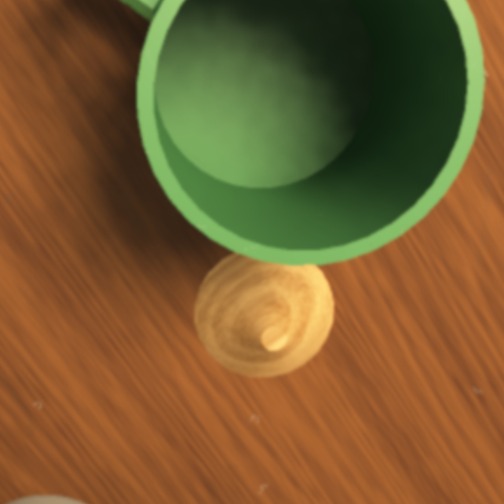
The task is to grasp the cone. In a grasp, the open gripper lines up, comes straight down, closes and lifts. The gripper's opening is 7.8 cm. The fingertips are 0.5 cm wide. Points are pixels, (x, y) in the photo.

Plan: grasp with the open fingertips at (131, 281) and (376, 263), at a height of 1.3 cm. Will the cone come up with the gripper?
No
